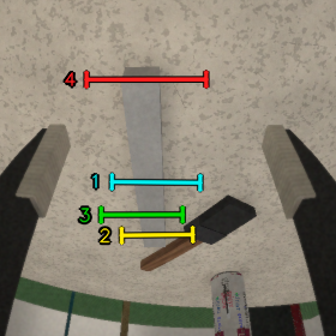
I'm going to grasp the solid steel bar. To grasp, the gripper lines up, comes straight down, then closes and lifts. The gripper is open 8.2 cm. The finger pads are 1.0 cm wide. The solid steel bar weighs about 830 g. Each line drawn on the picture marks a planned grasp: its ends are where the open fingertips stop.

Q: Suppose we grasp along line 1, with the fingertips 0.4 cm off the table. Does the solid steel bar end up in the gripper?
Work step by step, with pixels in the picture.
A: Open fingertips: [111, 181] and [200, 182]
Way in: clear.
The fingers overlap it by 1.6 cm from their tips.
Width at the pads: 2.4 cm
Once gripped, the pads press on it head-on.
Weight: about 830 g
Center of mass: [149, 181], 0.9 cm horizontally from the middle of where it's gripped
The pads can hold that.
Answer: Yes
